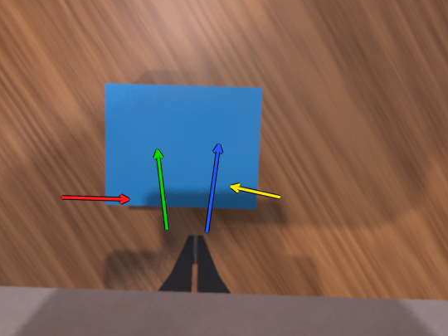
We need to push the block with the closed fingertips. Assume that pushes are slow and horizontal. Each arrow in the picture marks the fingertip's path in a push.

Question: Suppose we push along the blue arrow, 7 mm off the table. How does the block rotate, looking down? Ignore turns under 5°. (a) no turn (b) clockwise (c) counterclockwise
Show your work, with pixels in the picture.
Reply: The push goes from (206, 231) to (218, 145).
In the picture, it goes mostly up.
The center of mass is at (184, 144).
The push's line passes right of the center of mass.
Pushing up, right of the center of mass, turns it counterclockwise.
Answer: c
